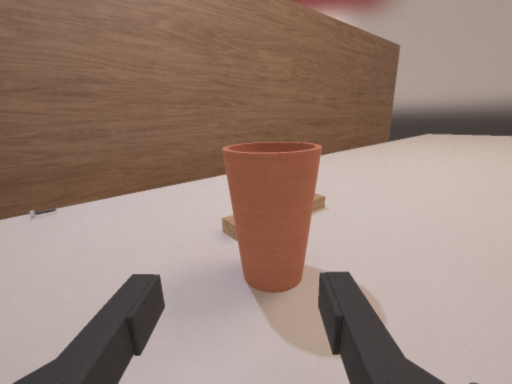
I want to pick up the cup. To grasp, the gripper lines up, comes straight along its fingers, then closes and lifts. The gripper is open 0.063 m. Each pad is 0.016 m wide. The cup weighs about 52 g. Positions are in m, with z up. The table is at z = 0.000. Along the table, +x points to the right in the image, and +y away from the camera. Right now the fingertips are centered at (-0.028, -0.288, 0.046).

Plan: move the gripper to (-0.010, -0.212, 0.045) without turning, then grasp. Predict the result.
It's held firmly, and lifts cleanly.

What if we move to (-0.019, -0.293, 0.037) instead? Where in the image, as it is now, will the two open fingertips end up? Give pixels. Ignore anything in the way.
(184, 317) and (342, 315)

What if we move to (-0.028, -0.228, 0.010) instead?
(201, 276) and (294, 275)

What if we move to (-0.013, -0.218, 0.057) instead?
(220, 205) and (316, 203)

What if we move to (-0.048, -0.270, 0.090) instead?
(119, 177) and (265, 173)

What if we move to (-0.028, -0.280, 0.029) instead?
(174, 309) and (312, 308)

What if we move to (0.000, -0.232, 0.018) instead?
(242, 268) and (339, 267)

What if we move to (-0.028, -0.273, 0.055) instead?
(172, 251) and (310, 249)
